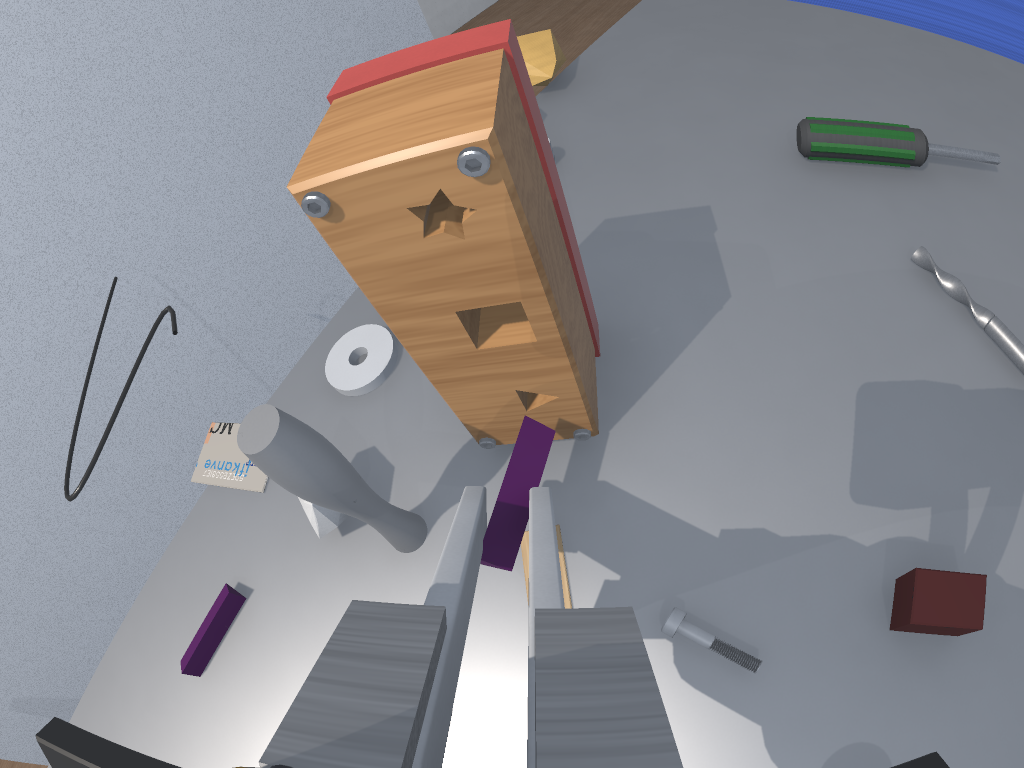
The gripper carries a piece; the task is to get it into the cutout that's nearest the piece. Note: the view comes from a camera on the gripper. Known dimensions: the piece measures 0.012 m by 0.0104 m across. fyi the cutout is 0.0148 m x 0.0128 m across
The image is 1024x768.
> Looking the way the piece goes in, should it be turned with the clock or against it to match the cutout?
Against it
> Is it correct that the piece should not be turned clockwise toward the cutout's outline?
Yes
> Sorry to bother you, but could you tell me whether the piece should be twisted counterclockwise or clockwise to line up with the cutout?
Counterclockwise
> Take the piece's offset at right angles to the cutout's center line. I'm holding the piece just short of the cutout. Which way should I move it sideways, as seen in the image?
Left.
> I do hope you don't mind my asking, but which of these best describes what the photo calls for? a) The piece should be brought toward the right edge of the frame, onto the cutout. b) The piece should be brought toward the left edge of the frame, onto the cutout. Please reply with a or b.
b
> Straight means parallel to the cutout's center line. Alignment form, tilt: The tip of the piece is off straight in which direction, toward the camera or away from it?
The tip is off straight by 4° toward the camera.
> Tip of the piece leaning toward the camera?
Yes
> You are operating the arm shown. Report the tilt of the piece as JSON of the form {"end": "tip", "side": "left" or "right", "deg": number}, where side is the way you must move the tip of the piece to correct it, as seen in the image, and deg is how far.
{"end": "tip", "side": "left", "deg": 15}
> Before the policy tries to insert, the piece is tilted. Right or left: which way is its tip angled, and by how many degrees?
Right, 15 degrees
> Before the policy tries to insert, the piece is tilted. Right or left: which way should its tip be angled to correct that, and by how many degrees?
Left, 15 degrees
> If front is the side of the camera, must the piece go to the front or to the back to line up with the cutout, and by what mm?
To the front, 2.7 mm.
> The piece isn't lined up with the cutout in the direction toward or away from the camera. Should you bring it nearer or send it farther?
Nearer
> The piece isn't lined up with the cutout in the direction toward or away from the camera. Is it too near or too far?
Too far
